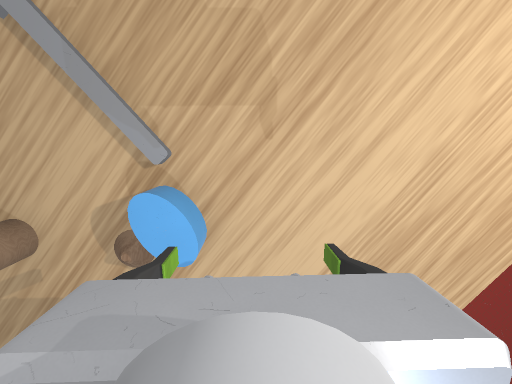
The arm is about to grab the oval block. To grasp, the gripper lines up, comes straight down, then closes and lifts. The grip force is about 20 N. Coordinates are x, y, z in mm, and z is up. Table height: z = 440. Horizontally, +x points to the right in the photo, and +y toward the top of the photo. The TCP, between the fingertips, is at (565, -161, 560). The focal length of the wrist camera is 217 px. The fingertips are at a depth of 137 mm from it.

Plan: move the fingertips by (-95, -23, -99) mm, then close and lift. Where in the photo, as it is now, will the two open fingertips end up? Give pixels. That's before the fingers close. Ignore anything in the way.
(121, 232) and (206, 231)

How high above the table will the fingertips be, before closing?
21 mm

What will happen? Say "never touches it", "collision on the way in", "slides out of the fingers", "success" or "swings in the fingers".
success
